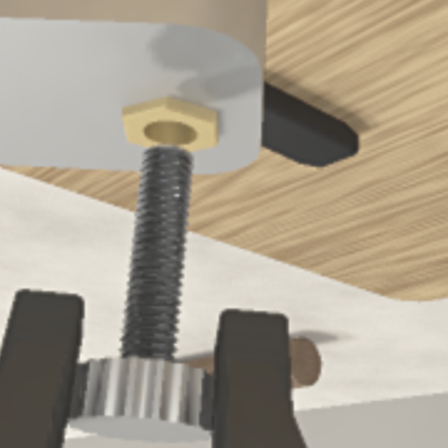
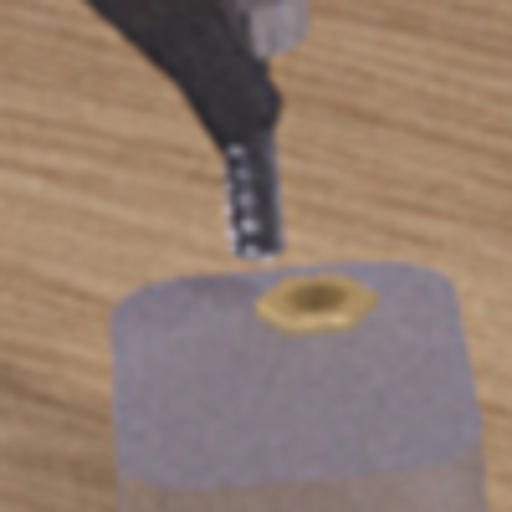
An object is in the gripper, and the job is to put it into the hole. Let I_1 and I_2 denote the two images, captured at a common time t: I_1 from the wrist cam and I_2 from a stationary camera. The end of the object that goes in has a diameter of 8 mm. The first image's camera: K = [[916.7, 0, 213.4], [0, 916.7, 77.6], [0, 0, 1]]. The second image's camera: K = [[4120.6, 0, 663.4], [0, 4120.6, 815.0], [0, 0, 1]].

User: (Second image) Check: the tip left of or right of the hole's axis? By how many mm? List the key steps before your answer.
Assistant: Tip at (258, 250), hole at (316, 297)
Gap along the axis ≈ 7.3 mm
Pushed straight in, it lands at (263, 298)
Its miss has a component of 52.8 px left
Scale that way ≈ 7.17 px/mm
Offset = 52.8 / 7.17 = 7.4 mm
=> left, 7.4 mm
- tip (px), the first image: (168, 155)
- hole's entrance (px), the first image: (170, 133)
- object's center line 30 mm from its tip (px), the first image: (147, 359)
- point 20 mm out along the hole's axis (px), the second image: (304, 165)
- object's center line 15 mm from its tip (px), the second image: (249, 151)
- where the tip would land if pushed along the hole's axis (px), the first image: (173, 112)
